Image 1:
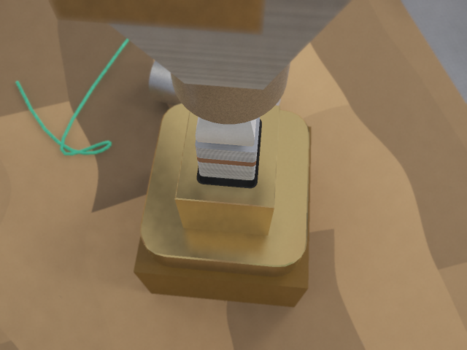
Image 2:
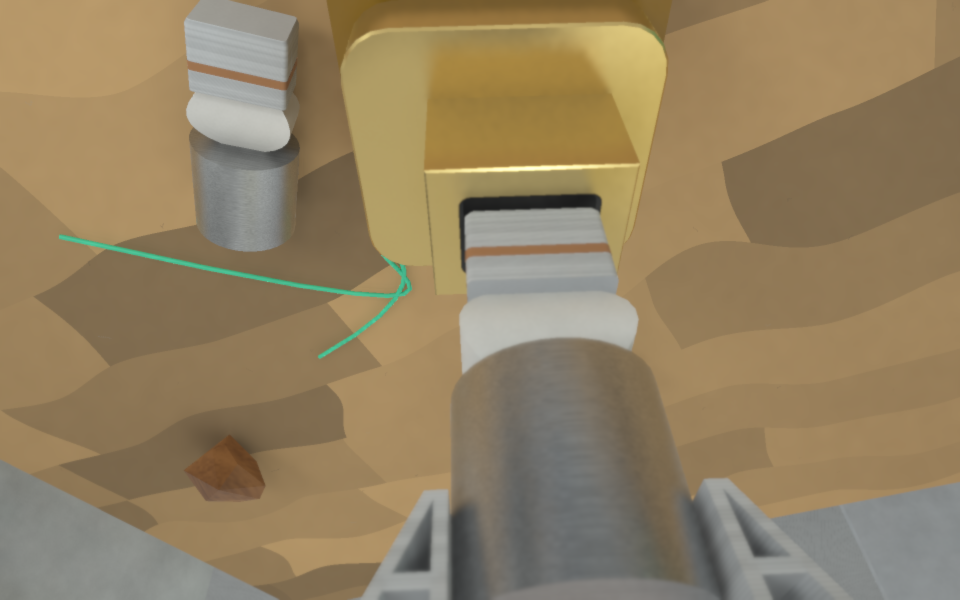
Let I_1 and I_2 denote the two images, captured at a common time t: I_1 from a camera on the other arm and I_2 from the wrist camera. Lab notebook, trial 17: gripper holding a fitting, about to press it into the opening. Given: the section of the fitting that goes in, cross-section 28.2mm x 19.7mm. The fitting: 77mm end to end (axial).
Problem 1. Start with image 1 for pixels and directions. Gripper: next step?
It's lined up and straight, so slide it straight in.
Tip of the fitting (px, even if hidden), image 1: (230, 145)
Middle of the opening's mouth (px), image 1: (230, 149)
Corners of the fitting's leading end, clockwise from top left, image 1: (209, 113), (257, 117), (252, 180), (200, 175)
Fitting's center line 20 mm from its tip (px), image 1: (230, 115)
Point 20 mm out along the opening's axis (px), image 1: (230, 119)
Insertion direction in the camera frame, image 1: [-0.01, 0.44, 0.90]
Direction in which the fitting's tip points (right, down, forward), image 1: [-0.01, 0.44, 0.90]
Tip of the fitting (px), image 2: (529, 244)
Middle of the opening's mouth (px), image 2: (528, 236)
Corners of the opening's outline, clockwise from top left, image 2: (462, 201), (598, 196), (587, 267), (465, 271)
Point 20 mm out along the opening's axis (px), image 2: (537, 299)
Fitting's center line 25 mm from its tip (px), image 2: (542, 328)
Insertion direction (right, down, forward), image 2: [-0.04, -0.71, 0.70]
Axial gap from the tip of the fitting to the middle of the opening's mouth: 2.6 mm
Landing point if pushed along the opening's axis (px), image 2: (528, 236)
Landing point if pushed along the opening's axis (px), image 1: (230, 149)
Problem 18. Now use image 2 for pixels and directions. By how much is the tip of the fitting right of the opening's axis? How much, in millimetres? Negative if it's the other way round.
0.0
